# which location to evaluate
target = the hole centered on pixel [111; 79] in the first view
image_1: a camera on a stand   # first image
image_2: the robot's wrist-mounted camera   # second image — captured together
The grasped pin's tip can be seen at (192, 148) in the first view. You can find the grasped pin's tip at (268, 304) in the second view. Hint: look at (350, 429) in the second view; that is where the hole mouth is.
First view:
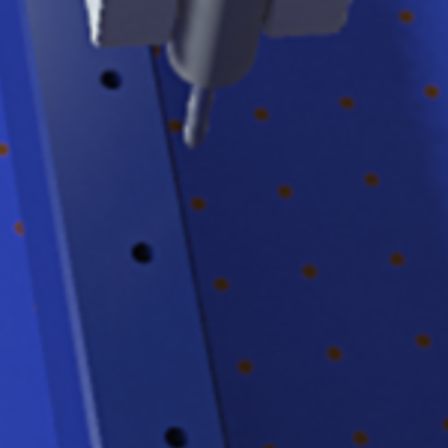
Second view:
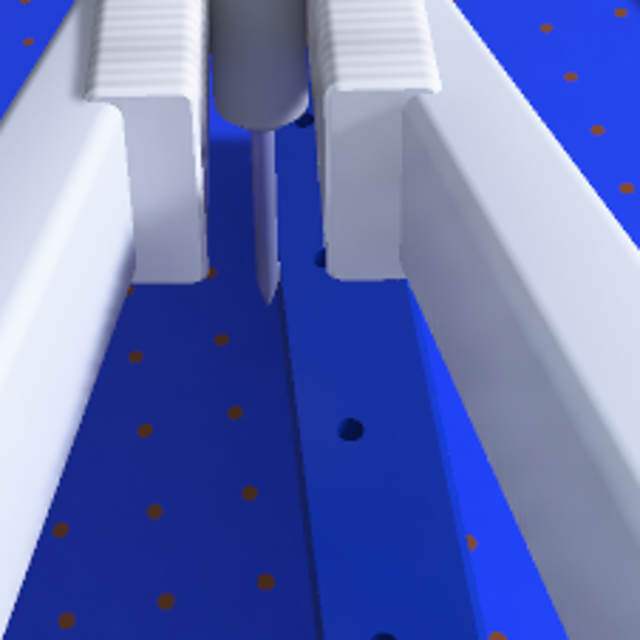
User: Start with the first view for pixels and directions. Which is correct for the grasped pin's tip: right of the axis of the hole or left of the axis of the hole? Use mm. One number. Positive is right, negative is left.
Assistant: 12.8

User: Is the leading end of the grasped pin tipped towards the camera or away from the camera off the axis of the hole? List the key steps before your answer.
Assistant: Leading end at (192, 148)
30 mm back along its center line: (211, 50)
If it were straight, that would be at (236, 26)
The difference has a component of 28.7 px towards the camera
At about 6.95 px/mm, that's 28.7 / 6.95 = 4.1 mm
Its top leans asin(4.1 / 30) = 8° that way, so its leading end points away from the camera
Final answer: away

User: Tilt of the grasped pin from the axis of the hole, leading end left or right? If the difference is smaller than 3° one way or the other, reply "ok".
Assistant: right

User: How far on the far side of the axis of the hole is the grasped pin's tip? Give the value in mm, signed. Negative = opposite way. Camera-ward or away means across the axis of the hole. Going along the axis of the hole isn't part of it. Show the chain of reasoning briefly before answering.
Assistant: The first view: leading end at (192, 148), hole at (111, 79)
The second view: leading end at (268, 304), hole at (350, 429)
Let g be the gap along the axis, d the offset away from the first view's camera, and s the offset to the right in the first view
s ≈ 12.8 mm
In the first view it looks -5.4 mm out along the axis: 0.53 g + 0.85 d - 0.02 s = -5.4
In the second view it looks 15.5 mm out along the axis: 0.58 g - 0.73 d + 0.36 s = 15.5
Solving: g = 6.3 mm, d = -10.0 mm
Final answer: -10.0
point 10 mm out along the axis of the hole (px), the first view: (123, 40)
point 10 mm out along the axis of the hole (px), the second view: (340, 375)
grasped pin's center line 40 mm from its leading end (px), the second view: (258, 29)
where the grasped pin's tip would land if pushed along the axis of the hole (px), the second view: (275, 337)
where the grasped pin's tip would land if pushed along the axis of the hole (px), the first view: (184, 171)

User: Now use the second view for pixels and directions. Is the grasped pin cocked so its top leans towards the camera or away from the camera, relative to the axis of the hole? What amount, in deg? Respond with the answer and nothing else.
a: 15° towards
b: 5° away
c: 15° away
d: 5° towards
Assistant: b

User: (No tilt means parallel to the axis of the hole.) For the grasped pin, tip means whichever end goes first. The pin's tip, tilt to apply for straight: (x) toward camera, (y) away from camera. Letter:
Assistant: y

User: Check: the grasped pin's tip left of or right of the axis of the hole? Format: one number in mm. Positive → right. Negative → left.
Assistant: -6.6

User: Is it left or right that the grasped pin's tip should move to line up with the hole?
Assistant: right
